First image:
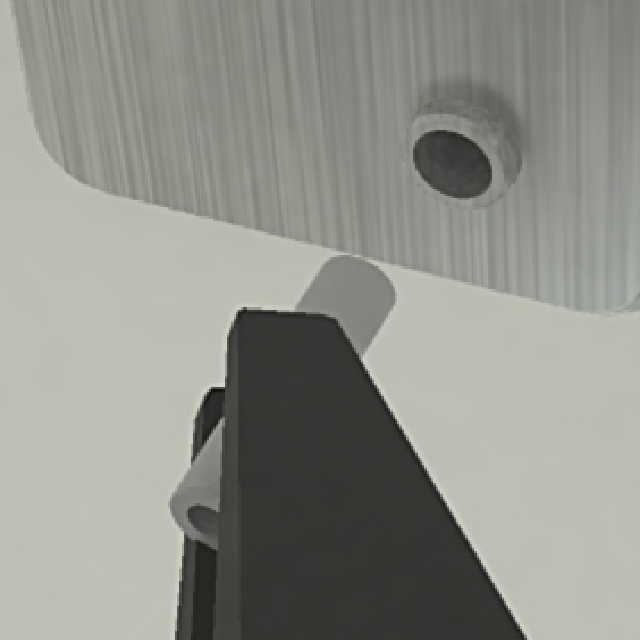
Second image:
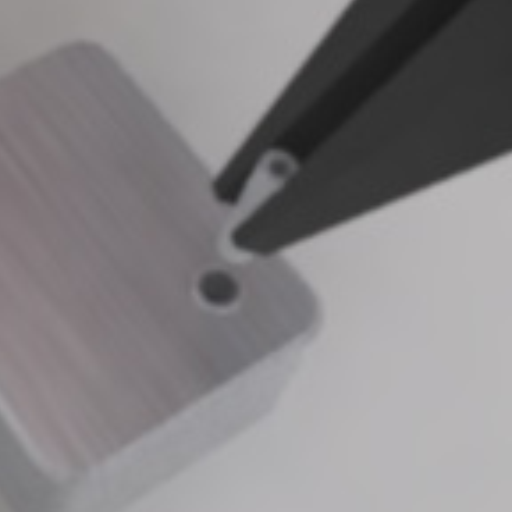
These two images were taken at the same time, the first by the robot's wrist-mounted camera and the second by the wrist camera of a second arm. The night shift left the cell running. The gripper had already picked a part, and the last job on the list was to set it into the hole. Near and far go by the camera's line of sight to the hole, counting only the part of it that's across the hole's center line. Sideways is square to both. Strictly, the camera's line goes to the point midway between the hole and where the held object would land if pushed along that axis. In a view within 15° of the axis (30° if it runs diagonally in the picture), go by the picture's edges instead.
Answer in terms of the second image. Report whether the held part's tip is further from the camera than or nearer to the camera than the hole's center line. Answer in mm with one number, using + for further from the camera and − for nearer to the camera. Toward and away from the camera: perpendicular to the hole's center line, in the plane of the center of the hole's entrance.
-0.5
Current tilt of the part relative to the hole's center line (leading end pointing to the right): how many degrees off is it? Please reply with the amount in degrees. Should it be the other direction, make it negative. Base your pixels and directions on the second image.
-3
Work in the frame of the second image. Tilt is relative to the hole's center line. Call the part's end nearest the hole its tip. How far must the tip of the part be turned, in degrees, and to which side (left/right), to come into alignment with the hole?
3 degrees, right
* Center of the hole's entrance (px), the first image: [452, 164]
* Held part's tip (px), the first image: [357, 286]
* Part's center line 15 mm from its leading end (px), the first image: [274, 417]
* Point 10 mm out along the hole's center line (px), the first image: [397, 237]
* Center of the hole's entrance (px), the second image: [218, 287]
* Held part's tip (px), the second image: [235, 247]
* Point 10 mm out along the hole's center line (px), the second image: [229, 261]
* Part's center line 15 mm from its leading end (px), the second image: [260, 203]
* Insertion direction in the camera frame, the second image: [-0.03, 0.51, 0.86]
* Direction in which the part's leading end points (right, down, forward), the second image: [-0.09, 0.51, 0.86]
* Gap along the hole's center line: 16.1 mm
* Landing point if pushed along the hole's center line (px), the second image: [218, 290]
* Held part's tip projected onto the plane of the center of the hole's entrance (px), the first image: [448, 168]
